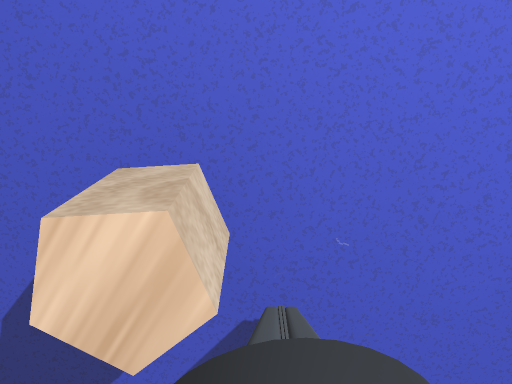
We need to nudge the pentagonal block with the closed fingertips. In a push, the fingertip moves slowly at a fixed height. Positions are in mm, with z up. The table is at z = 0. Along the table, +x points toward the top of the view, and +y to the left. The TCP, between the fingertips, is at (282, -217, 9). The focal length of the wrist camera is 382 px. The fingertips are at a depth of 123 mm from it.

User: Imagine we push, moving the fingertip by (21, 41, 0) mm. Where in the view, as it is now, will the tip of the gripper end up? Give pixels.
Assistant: (147, 269)

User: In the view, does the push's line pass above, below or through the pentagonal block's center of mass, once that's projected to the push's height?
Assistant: Below it

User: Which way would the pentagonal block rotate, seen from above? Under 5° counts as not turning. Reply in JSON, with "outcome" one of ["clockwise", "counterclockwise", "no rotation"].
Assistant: {"outcome": "clockwise"}
